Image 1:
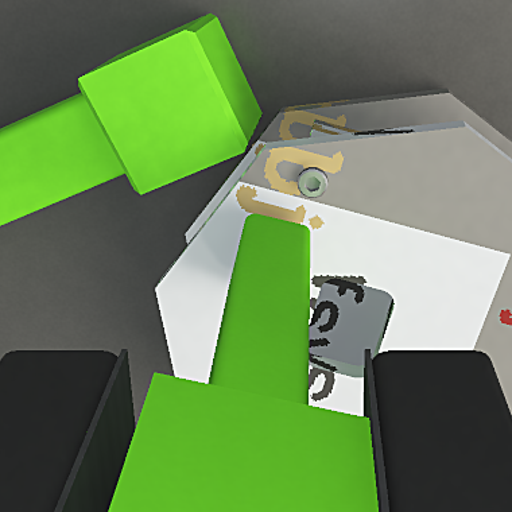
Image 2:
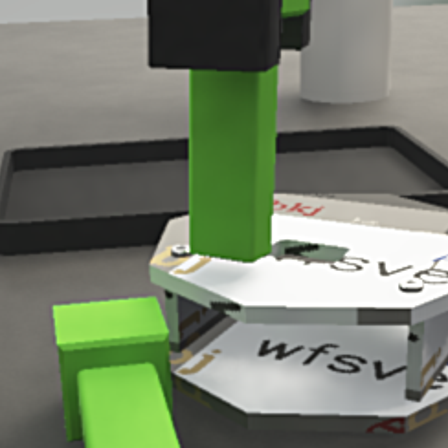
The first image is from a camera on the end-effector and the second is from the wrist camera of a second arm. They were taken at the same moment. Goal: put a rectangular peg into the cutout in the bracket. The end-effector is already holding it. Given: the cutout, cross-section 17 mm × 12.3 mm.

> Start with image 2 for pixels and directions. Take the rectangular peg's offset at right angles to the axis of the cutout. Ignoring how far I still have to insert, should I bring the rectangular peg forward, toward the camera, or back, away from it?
I should bring it back.
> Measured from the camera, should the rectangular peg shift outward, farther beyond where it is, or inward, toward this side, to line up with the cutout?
Outward
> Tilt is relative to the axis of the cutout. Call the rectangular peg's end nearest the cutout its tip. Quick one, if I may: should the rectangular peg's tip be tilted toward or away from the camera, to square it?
Away
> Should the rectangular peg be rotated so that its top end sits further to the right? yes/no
no
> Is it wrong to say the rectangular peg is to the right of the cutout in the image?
Yes
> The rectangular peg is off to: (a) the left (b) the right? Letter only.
a
